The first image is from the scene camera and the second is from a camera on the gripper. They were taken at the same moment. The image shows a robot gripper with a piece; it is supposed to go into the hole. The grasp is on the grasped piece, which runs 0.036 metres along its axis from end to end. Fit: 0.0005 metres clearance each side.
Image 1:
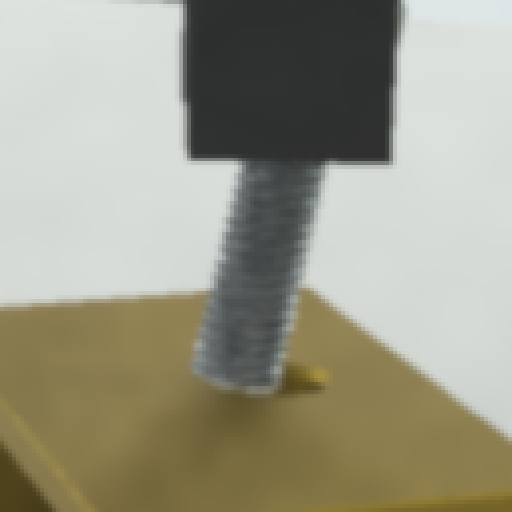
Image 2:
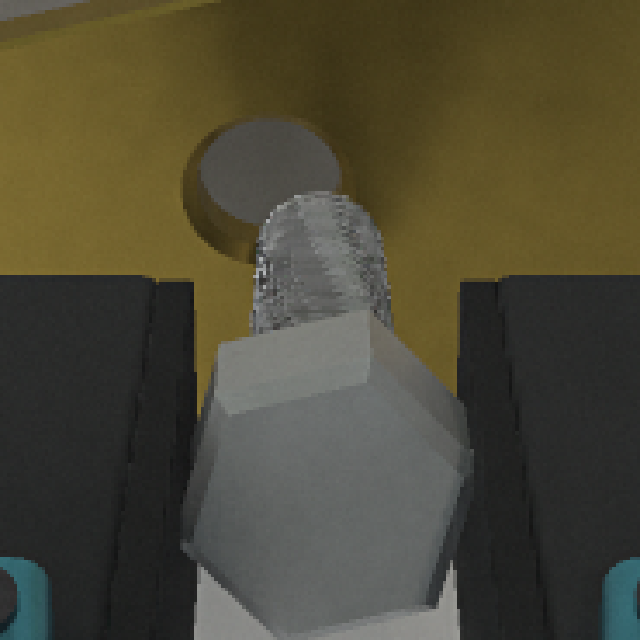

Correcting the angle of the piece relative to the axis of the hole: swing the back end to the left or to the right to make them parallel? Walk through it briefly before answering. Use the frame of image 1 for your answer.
Tip at [233, 379]
10 mm back along its center line: [259, 269]
If it were straight, that would be at [233, 267]
The difference has a component of 26.2 px to the right
At about 11.8 px/mm, that's 26.2 / 11.8 = 2.2 mm
Its back end leans asin(2.2 / 10) = 13° that way, so its tip points to the left
Answer: left

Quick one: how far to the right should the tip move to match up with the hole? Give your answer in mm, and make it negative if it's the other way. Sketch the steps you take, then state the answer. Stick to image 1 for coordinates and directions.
Tip at [233, 379], hole at [274, 379]
Gap along the axis ≈ 1.0 mm
Pushed straight in, it lands at [233, 390]
Its miss has a component of 40.7 px to the left
Scale that way ≈ 11.63 px/mm
Offset = 40.7 / 11.63 = 3.5 mm
Answer: 3.5

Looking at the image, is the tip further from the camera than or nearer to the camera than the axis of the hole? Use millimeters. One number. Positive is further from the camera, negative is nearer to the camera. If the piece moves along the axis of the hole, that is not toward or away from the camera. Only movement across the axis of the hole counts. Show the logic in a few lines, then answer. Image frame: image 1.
Image 1: tip at [233, 379], hole at [274, 379]
Image 2: tip at [319, 250], hole at [268, 191]
Let g be the gap along the axis, d the offset away from image 1's camera, and s the offset to the right in image 1
s ≈ -3.5 mm
In image 1 it looks 0.1 mm out along the axis: 0.97 g + 0.26 d = 0.1
In image 2 it looks 3.3 mm across the axis (right is positive): -1.0 d - 0.02 s = 3.3
Solving: g = 1.0 mm, d = -3.2 mm
Answer: -3.2

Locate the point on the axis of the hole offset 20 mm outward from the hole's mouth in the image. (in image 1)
[274, 156]

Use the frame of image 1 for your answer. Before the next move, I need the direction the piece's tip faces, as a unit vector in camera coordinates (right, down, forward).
[-0.24, 0.95, 0.18]

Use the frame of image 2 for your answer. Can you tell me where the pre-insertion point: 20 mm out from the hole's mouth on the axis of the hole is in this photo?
[259, 382]

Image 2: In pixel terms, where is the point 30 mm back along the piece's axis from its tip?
[325, 454]

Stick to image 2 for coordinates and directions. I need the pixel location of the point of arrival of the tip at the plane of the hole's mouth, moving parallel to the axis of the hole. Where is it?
[319, 242]

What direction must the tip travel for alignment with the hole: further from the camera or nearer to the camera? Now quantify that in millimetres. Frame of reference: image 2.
nearer, 3.5 mm

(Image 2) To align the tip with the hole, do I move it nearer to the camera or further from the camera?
nearer
